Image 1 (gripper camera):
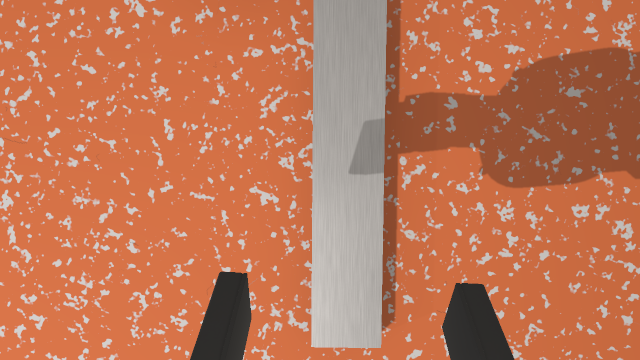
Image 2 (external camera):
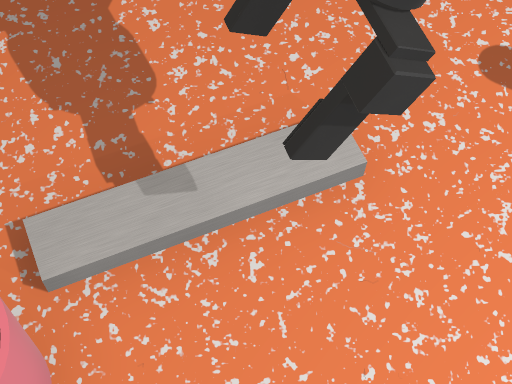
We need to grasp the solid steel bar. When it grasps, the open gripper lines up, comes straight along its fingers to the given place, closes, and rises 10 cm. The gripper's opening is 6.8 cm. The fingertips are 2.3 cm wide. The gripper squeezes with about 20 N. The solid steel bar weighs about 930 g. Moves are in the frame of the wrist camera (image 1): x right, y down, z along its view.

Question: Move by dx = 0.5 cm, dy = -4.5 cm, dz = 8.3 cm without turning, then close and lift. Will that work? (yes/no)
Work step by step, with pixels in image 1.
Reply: Open fingertips: (286, 170) and (408, 175)
Their height above the table: 1.1 cm
Way in: clear.
The fingers overlap it by 1.2 cm from their tips.
Width at the pads: 3.9 cm
Once gripped, the pads press on it head-on.
Weight: about 930 g
Center of mass: (347, 175)
The pads can hold that.
Answer: yes

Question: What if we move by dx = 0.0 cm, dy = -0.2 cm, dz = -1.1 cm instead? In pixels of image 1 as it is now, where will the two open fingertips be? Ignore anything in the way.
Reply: (243, 298) and (459, 308)

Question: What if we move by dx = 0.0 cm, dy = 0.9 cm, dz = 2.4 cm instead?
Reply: (260, 300) and (429, 308)

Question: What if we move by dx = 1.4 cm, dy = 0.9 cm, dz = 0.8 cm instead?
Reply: (292, 315) and (479, 324)
